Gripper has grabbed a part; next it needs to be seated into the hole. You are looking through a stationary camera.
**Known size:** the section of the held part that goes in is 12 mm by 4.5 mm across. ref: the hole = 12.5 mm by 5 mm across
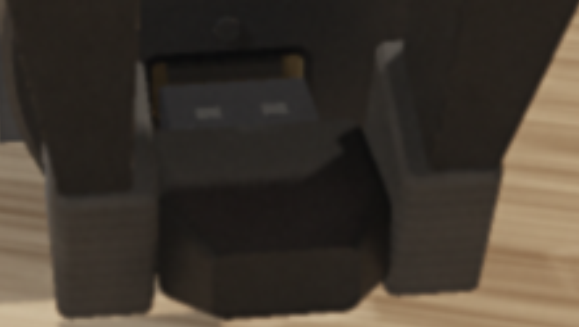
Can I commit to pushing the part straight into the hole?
Yes. It's lined up and straight, so guide it straight in.

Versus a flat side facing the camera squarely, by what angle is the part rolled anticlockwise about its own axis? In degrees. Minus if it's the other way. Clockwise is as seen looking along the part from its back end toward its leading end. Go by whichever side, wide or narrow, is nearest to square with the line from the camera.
-15

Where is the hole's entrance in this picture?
[227, 86]

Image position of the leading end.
[232, 105]

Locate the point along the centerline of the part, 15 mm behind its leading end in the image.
[257, 190]

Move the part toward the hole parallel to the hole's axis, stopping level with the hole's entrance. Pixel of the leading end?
[227, 88]

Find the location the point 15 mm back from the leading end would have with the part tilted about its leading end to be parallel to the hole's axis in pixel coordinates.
[257, 191]

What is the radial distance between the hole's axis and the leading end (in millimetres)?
0.1
